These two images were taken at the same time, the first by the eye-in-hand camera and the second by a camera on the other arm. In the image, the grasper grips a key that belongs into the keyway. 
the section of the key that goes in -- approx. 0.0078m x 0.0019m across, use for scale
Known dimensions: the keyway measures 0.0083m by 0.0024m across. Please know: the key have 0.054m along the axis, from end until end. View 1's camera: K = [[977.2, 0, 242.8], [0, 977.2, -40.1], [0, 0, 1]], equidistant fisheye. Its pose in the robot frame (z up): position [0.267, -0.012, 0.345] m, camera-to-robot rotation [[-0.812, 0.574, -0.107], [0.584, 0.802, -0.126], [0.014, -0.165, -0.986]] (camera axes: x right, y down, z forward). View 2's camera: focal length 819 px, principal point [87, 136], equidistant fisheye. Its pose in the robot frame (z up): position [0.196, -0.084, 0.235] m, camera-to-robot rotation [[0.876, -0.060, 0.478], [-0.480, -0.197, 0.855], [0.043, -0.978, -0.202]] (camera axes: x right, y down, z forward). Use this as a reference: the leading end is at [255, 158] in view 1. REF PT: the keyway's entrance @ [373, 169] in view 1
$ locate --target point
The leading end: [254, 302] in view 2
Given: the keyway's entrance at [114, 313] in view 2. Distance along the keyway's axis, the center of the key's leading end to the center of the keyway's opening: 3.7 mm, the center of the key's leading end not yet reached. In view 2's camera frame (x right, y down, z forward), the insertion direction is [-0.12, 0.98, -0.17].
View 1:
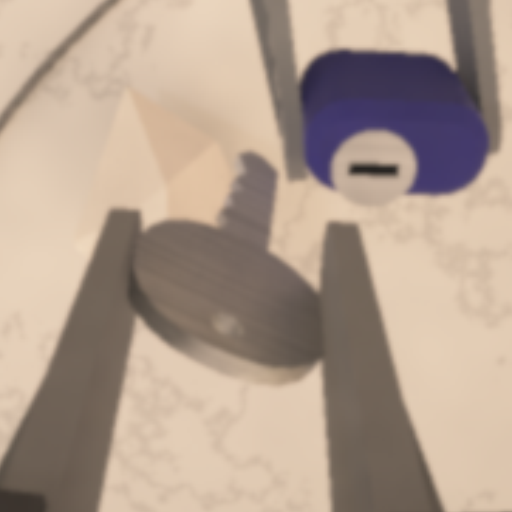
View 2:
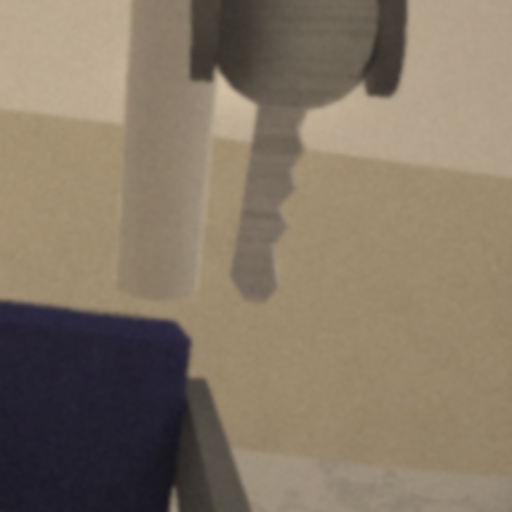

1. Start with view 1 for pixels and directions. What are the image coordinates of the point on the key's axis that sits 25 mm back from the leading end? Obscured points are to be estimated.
[240, 234]
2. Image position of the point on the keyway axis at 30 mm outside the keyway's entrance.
[396, 261]
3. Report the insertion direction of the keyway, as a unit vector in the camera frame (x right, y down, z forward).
[0.02, -0.22, 0.98]
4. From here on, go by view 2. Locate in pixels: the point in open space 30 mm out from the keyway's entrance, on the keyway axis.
[137, 110]
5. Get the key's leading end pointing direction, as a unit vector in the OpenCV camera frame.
[-0.18, 0.97, -0.17]
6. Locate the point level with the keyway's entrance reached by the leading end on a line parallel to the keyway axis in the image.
[251, 328]
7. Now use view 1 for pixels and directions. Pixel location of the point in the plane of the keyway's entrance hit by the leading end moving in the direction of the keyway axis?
[255, 149]
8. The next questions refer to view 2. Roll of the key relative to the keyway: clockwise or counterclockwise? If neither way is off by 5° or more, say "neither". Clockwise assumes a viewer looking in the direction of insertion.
clockwise
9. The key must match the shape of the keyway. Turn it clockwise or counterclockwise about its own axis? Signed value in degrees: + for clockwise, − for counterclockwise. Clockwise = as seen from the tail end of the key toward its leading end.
-23
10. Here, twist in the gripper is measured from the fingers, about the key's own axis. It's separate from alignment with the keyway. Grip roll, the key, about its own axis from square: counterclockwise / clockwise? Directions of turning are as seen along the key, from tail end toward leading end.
clockwise
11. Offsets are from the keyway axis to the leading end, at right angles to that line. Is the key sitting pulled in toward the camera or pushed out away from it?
Pulled in toward the camera, 3.2 mm.
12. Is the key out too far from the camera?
No
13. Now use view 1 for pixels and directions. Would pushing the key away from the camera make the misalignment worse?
No
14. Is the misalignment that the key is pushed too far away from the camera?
No
